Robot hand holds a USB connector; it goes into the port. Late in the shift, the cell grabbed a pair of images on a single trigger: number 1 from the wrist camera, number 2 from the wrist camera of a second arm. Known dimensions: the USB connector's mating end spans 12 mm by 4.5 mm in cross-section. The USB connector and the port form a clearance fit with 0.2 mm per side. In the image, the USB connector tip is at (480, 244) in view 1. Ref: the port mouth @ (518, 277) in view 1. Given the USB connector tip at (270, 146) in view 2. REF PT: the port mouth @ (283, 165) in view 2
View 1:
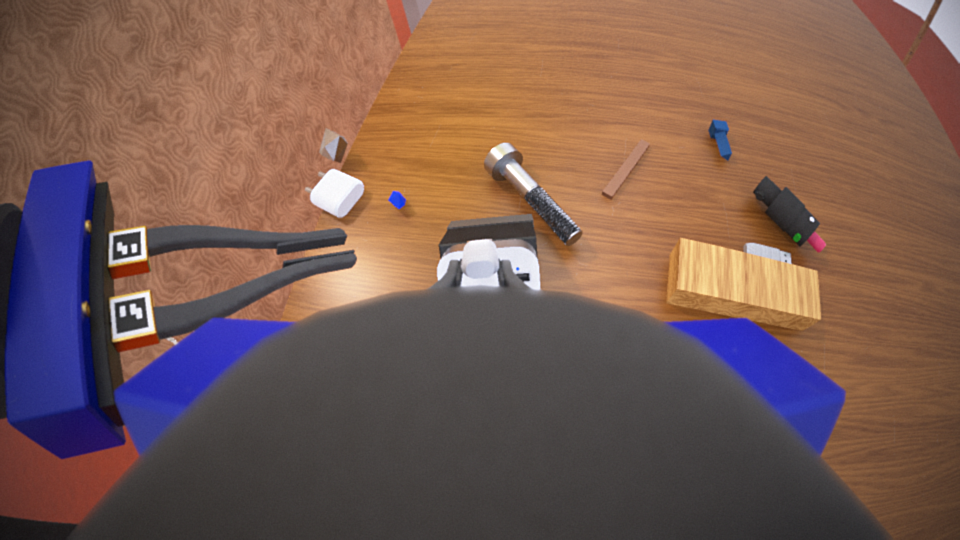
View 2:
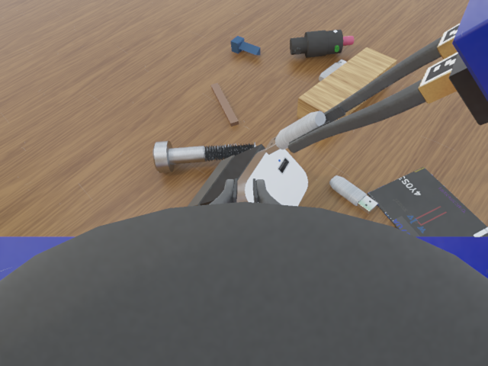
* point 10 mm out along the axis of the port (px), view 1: (518, 284)
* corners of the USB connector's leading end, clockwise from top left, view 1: (467, 241), (492, 238), (493, 247), (468, 250)
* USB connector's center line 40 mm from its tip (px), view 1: (480, 266)
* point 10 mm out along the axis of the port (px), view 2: (292, 162)
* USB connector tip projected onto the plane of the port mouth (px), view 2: (249, 155)
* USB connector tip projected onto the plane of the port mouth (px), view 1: (483, 232)
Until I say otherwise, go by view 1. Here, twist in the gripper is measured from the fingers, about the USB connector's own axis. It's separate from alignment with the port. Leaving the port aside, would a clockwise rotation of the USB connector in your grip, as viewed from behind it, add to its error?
No
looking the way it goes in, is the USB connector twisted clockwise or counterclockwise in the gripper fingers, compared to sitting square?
counterclockwise
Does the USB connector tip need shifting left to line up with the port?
no
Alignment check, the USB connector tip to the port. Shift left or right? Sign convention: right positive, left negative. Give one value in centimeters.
+2.05
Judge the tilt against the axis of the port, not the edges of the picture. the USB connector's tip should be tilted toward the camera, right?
yes
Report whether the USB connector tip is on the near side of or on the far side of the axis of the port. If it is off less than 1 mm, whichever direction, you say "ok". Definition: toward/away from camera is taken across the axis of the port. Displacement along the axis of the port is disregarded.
near side
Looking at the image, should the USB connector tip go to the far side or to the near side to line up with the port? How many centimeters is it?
far side, 2.40 cm
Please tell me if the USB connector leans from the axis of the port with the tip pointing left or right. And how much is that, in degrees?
left, 4 degrees
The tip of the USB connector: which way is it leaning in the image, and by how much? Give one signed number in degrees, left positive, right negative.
4°
